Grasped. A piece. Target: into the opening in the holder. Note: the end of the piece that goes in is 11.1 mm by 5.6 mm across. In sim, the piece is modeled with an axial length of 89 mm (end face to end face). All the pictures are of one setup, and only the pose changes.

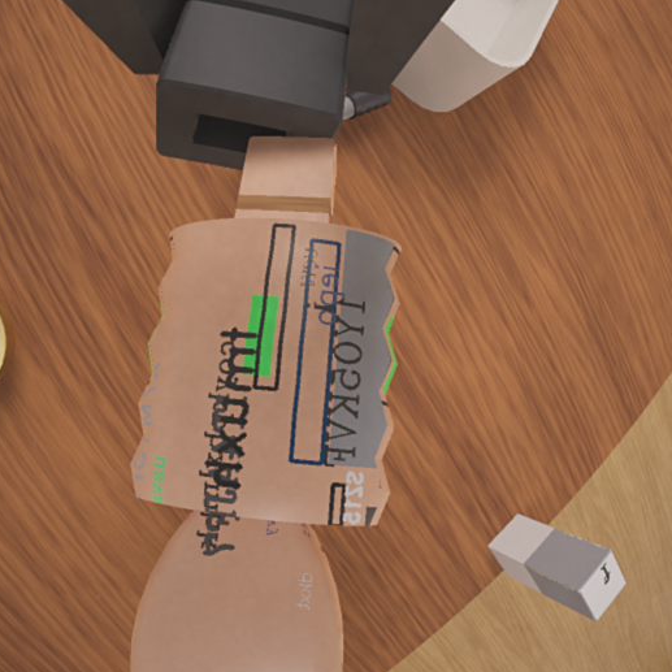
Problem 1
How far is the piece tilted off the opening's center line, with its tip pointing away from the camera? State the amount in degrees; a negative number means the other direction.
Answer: 2
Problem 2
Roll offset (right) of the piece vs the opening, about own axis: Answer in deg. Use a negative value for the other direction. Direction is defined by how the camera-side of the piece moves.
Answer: -19
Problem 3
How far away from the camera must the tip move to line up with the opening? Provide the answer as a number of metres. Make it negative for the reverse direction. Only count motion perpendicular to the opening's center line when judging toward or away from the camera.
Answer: -0.0003

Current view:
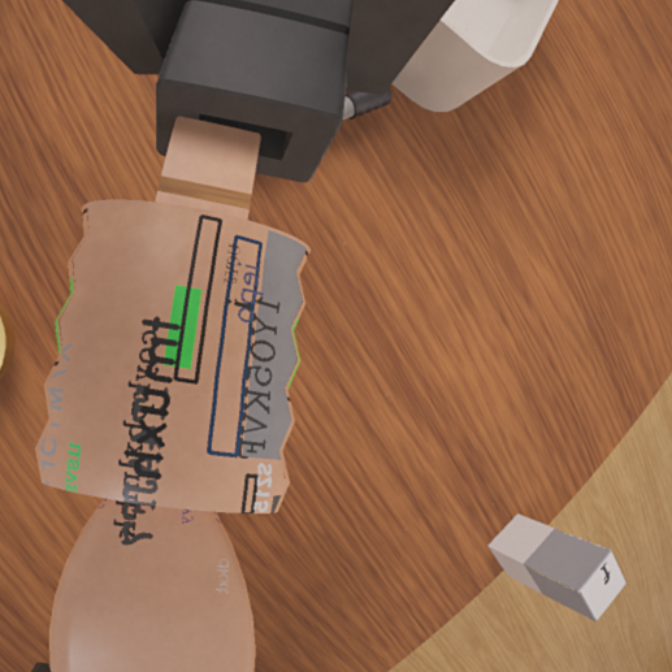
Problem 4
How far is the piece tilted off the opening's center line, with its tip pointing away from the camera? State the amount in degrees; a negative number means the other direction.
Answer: 0
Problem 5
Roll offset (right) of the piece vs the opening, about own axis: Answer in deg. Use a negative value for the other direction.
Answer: 3

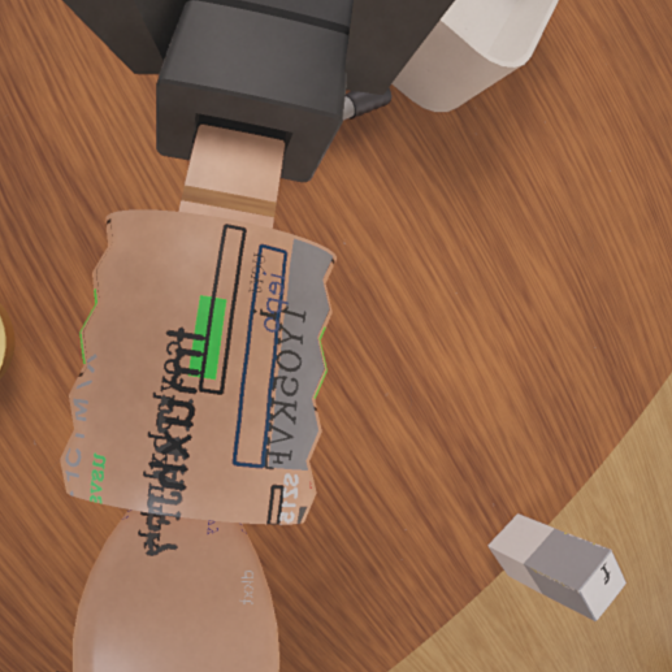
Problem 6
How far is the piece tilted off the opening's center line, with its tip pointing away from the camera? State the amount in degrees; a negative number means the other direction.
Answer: 0
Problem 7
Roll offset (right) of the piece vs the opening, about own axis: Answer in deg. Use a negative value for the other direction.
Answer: 0
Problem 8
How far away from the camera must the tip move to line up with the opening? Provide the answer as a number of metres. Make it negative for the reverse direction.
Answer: 0.0000

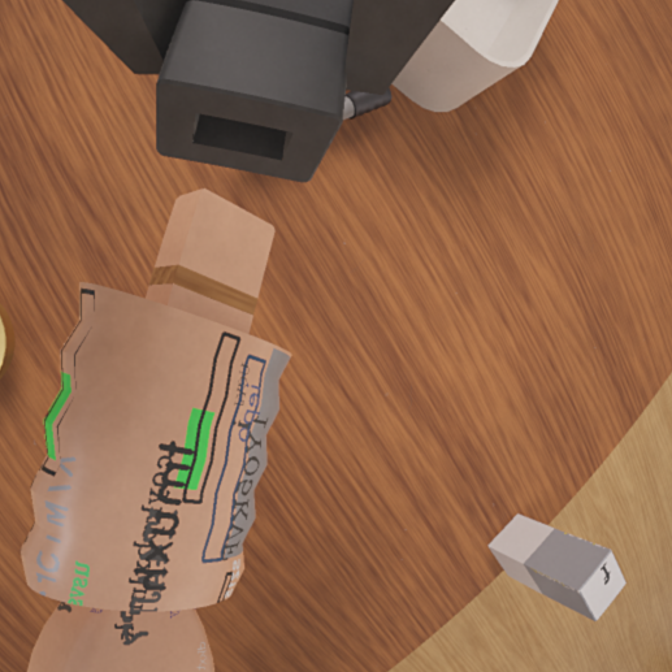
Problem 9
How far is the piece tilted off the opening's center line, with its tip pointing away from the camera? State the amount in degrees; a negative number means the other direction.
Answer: -6
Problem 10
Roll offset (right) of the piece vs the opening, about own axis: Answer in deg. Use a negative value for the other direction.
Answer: 32
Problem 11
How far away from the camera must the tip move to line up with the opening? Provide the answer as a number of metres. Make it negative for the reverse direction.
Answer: 0.0019

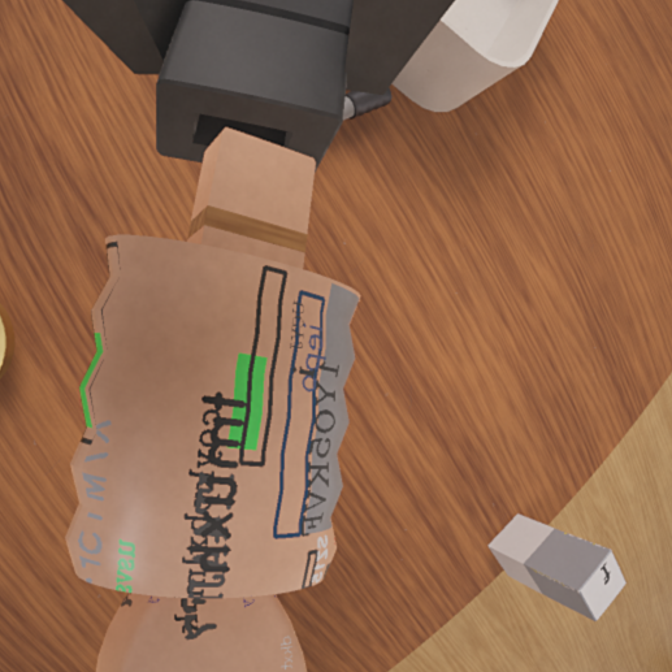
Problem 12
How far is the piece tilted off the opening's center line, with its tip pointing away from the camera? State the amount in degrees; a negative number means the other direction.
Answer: -5
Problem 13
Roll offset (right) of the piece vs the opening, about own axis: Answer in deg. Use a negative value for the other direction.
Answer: 16
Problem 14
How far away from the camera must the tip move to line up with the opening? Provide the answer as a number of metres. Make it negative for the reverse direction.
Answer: 0.0085

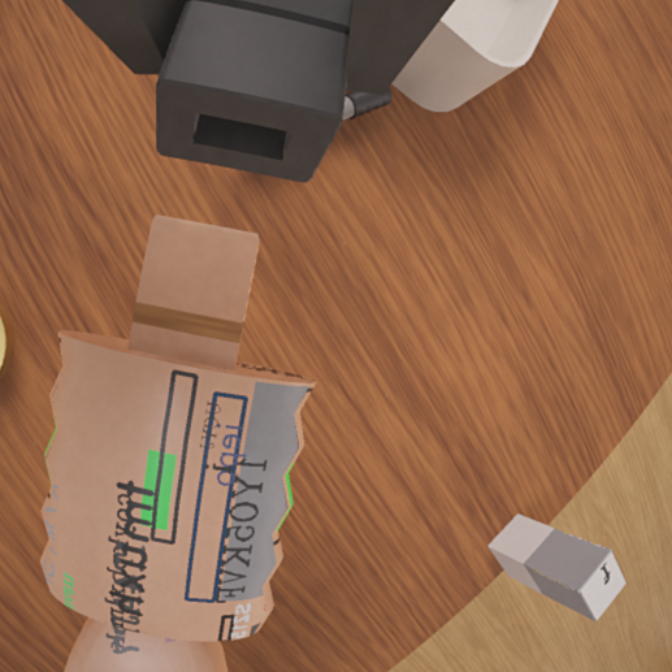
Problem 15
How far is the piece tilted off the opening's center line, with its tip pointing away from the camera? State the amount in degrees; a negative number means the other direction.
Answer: -17
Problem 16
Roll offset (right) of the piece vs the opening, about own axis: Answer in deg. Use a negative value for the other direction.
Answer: -6
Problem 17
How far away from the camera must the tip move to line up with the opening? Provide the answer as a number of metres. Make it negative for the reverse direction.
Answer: 0.0070

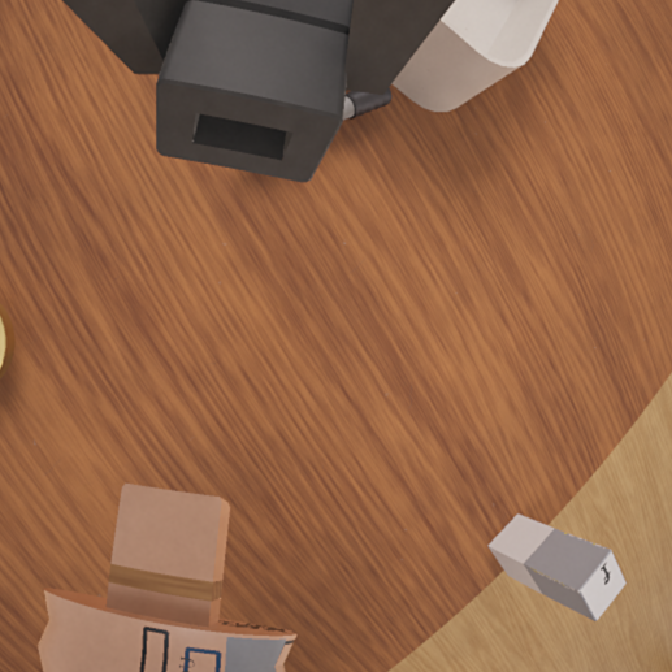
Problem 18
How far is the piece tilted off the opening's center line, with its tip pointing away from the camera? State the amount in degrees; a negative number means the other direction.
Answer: 11
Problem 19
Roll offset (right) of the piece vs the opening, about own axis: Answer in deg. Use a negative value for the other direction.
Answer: -16
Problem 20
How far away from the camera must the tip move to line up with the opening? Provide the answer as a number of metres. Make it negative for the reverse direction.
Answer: -0.0013
